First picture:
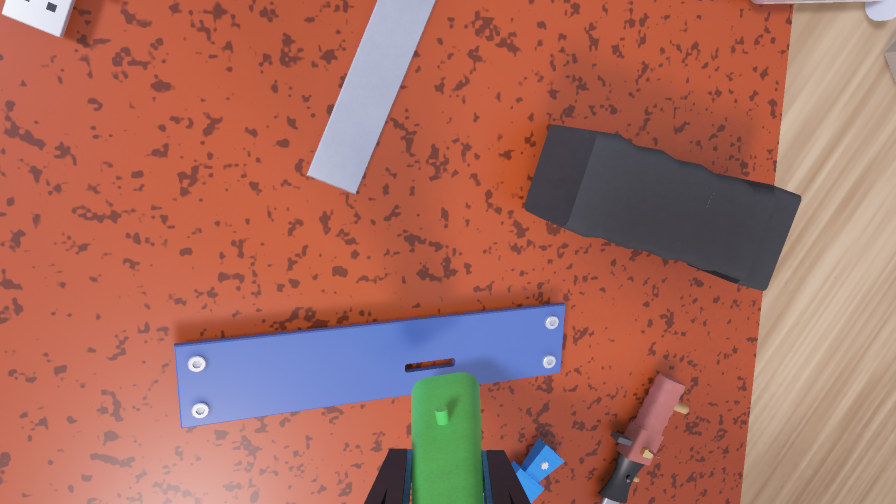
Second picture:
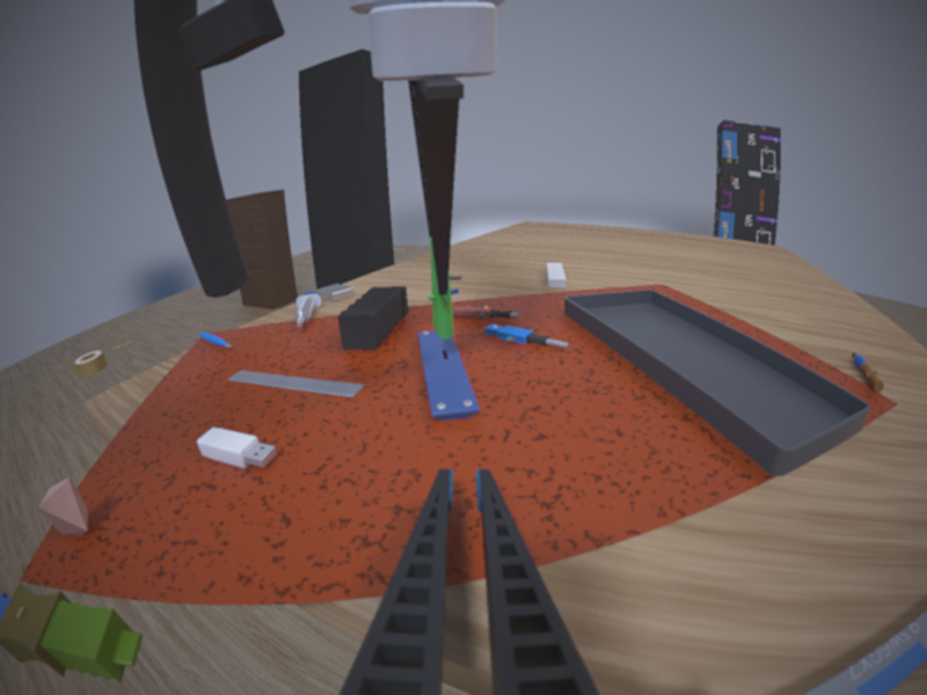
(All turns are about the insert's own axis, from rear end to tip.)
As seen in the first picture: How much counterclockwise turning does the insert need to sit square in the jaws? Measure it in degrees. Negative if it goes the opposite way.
-10.5
